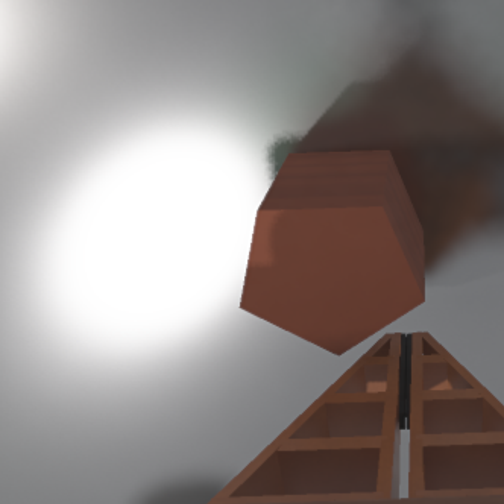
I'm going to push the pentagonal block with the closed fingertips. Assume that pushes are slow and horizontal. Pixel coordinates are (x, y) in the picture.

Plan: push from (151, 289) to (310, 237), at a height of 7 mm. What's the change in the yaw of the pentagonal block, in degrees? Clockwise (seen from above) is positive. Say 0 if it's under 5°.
0
